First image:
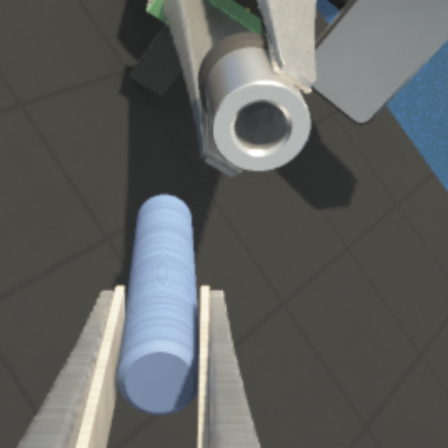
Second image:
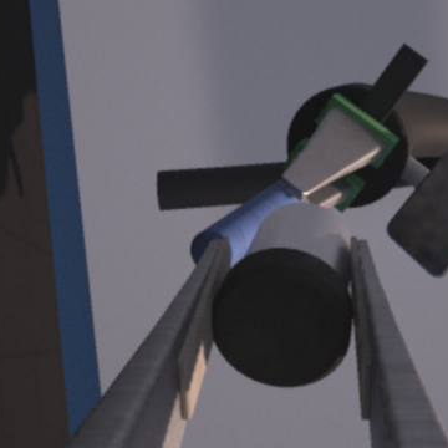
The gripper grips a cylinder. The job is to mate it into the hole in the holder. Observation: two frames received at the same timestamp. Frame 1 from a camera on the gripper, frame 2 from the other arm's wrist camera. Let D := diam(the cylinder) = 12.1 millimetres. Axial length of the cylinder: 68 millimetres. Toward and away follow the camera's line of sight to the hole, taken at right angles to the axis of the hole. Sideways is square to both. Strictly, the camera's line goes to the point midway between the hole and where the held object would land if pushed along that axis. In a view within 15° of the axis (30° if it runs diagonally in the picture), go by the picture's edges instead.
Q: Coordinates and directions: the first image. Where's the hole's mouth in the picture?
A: x=261, y=128
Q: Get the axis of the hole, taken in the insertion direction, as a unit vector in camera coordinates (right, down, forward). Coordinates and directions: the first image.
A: [-0.08, -0.45, 0.89]
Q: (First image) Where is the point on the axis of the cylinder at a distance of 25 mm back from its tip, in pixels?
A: x=163, y=262
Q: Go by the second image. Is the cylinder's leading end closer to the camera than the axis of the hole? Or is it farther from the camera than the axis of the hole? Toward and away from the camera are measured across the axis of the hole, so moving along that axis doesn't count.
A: Farther
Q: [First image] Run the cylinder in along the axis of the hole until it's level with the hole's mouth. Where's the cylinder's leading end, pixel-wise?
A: x=163, y=193
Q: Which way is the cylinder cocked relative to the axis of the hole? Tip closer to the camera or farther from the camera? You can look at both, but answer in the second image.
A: Closer
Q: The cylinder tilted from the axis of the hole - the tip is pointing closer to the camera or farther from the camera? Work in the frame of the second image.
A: Closer
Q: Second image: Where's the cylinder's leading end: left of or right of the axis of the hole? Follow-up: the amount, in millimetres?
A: 20 mm left
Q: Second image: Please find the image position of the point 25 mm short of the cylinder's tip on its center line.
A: x=246, y=225
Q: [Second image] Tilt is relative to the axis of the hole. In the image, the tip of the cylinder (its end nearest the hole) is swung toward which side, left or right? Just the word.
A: left
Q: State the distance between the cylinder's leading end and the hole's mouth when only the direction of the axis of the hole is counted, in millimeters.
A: 11
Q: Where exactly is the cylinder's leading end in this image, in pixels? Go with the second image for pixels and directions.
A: x=209, y=254
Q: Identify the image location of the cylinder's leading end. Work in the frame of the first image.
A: x=164, y=218
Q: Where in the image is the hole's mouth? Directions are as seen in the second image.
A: x=304, y=247
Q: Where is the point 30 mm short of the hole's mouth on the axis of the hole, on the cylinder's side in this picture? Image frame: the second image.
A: x=319, y=197
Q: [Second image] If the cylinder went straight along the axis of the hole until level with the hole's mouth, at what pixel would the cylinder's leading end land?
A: x=195, y=276
